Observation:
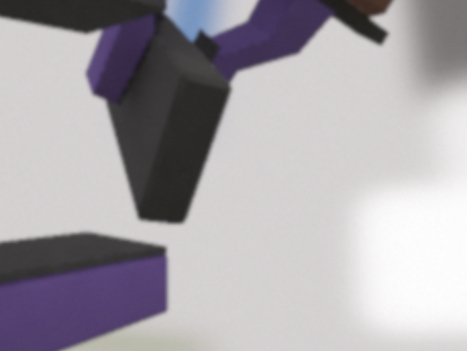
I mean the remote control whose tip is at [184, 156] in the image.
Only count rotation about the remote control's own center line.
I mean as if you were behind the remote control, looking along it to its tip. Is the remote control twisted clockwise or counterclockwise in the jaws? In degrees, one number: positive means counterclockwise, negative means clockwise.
-11

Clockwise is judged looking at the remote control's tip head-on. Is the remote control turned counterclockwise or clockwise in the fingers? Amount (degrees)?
11 deg counterclockwise

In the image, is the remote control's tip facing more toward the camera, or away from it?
Toward

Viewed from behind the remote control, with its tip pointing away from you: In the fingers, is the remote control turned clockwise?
Yes
